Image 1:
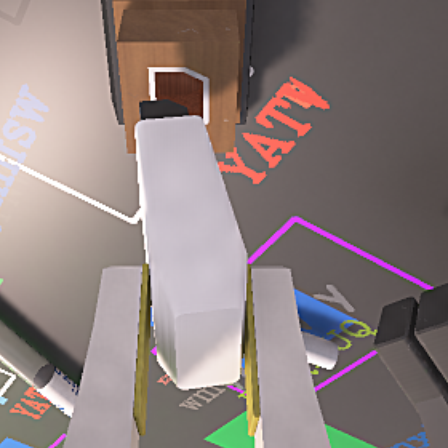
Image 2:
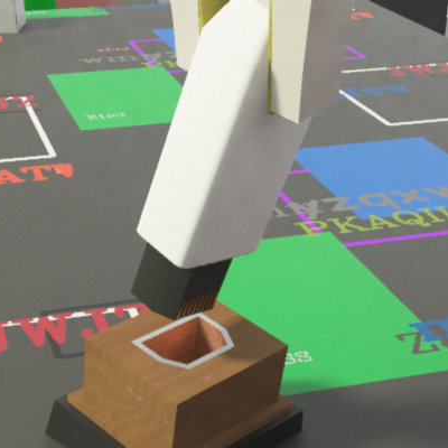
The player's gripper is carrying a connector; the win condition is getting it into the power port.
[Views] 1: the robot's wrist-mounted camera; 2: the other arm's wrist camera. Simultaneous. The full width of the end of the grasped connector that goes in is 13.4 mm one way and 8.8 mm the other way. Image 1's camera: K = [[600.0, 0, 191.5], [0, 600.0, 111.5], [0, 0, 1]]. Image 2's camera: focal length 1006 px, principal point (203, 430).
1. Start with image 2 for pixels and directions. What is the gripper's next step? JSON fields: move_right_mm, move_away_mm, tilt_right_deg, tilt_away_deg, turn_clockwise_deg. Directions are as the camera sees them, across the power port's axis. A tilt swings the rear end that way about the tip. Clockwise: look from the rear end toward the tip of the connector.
{"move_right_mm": 3.0, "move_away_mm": -0.9, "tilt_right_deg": -12, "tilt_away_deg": -1, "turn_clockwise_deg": 0}
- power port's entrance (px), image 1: (179, 101)
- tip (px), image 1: (164, 130)
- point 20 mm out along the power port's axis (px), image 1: (177, 171)
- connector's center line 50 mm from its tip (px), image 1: (207, 344)
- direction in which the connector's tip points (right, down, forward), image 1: [-0.14, -0.47, 0.87]
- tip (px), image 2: (175, 300)
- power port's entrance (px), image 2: (188, 341)
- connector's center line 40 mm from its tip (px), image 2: (259, 77)
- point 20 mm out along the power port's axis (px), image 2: (201, 239)
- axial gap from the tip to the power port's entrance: 7.4 mm
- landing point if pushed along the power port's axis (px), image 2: (171, 336)
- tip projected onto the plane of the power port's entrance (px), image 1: (165, 106)
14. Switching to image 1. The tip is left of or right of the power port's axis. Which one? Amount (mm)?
left, 2.7 mm
